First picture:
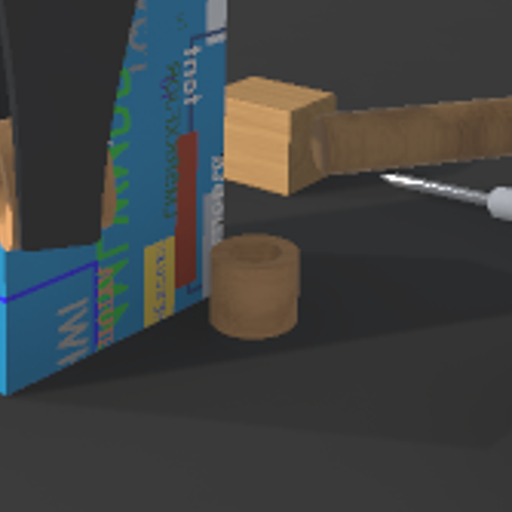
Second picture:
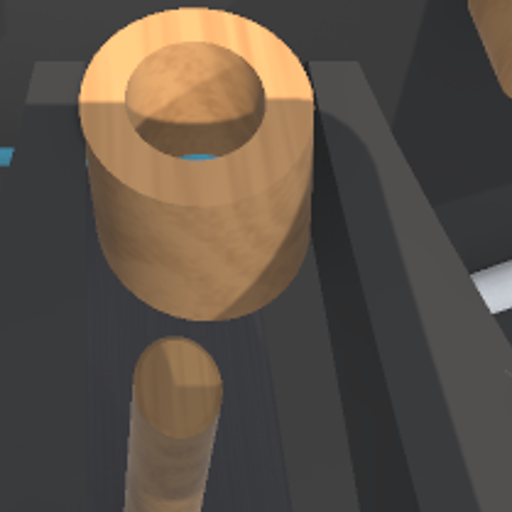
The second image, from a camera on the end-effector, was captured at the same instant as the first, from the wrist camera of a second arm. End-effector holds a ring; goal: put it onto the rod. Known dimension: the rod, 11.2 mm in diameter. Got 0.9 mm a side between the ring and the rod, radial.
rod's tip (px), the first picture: [319, 145]
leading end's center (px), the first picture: [97, 164]
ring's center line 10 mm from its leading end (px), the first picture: [39, 177]
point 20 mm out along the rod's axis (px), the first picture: [214, 155]
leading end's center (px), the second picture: [201, 211]
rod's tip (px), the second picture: [178, 382]
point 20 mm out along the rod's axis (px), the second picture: [188, 306]
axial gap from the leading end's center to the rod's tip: 40.8 mm
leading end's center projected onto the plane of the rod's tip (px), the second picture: [178, 385]
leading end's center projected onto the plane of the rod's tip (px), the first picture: [319, 143]

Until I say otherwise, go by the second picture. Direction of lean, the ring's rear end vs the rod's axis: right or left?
left

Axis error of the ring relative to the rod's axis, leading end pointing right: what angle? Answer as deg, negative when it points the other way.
7

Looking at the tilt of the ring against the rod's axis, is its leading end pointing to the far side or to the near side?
near side

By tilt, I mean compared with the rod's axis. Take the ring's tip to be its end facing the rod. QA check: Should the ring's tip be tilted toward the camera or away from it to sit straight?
The tip should be tilted 4° away from the camera.
